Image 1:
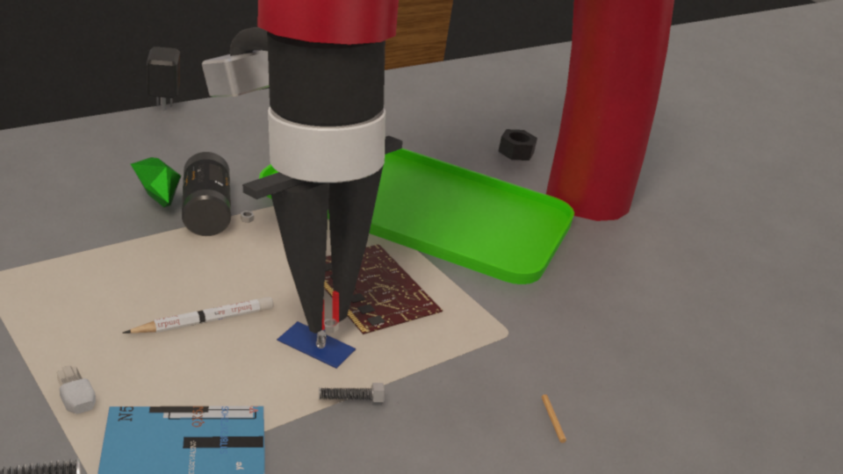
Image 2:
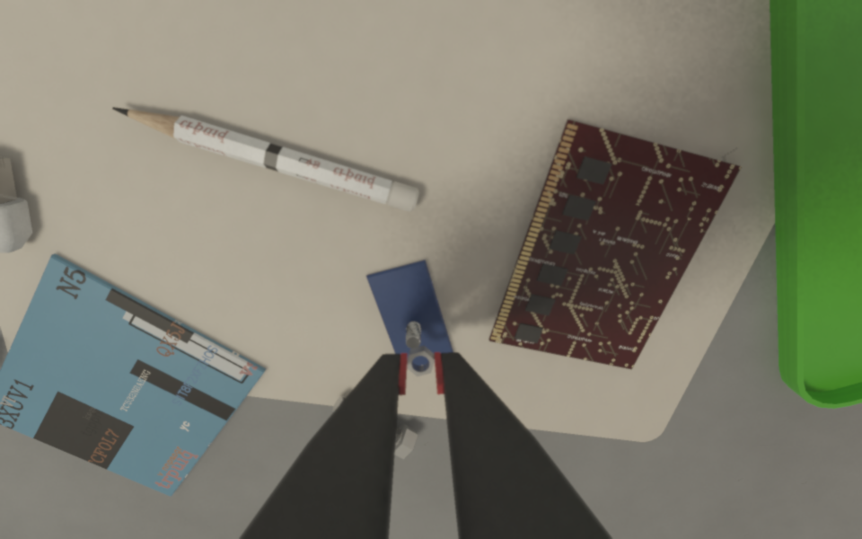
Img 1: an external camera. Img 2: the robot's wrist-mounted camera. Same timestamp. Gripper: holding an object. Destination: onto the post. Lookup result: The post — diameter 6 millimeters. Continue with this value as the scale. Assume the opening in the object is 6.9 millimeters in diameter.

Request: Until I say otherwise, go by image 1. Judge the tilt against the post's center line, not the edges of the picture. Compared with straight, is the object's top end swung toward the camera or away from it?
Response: The top end is swung away from the camera.
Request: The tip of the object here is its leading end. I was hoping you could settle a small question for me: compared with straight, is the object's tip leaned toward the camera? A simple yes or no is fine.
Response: Yes
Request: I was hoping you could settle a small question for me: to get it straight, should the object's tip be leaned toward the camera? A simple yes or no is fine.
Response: No
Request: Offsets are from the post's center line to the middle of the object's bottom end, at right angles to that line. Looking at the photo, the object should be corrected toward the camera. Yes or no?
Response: No
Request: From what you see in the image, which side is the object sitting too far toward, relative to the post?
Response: The right
